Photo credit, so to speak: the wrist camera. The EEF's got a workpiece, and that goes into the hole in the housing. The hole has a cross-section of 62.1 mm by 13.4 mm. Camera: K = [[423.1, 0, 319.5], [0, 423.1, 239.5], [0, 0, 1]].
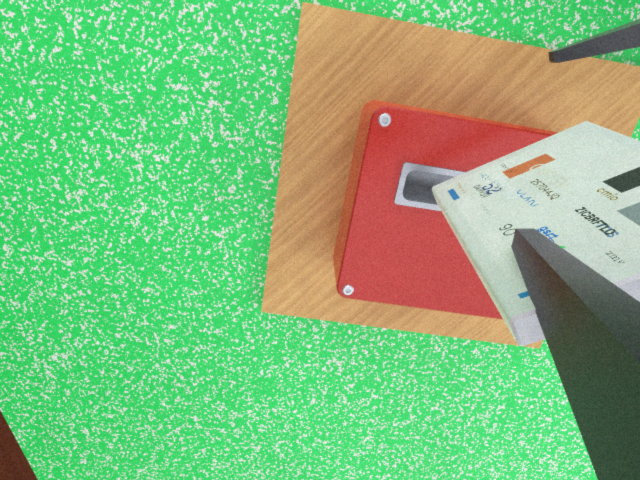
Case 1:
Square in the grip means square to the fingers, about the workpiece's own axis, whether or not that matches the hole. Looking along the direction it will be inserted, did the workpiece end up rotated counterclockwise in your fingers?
Yes

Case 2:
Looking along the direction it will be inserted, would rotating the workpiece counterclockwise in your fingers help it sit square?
No

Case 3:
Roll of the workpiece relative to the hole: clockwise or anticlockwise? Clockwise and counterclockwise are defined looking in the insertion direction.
Anticlockwise

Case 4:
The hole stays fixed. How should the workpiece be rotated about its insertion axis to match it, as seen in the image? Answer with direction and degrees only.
clockwise 36 degrees

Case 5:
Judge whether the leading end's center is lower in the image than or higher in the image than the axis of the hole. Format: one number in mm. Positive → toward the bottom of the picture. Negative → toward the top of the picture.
-18.0

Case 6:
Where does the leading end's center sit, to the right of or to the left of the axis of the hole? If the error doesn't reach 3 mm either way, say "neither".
neither

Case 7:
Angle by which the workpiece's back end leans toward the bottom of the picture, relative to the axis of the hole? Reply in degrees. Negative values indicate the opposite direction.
5

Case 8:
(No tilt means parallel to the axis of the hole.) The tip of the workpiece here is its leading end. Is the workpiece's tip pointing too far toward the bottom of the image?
No

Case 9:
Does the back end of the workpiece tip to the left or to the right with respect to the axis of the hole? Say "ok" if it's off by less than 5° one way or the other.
ok

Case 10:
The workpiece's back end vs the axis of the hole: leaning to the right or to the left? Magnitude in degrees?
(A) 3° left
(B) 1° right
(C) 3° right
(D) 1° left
A
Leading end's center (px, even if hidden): [508, 165]
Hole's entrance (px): [474, 195]
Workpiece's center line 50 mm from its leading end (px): [578, 220]
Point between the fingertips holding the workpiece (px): [587, 235]
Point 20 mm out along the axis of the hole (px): [492, 209]
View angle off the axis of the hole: 26°
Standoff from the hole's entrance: 22.4 mm
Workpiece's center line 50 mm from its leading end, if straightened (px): [592, 205]
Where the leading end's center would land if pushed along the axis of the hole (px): [485, 153]
